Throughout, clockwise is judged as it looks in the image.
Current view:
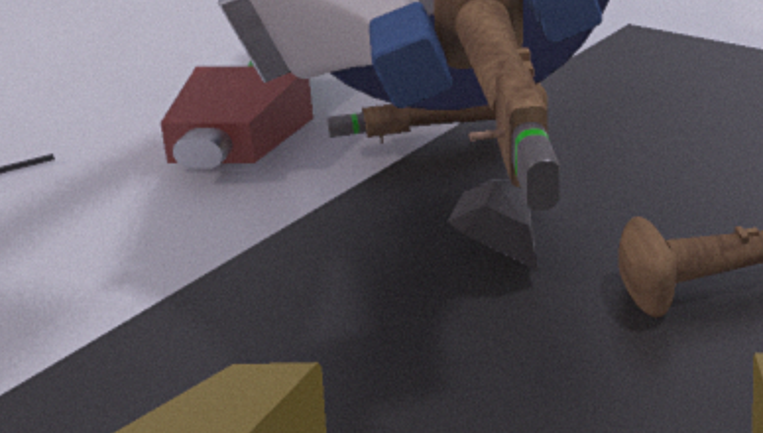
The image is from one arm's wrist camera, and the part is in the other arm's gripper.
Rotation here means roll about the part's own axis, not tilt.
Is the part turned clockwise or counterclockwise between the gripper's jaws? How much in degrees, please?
20 deg clockwise
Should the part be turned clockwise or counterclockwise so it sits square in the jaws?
counterclockwise
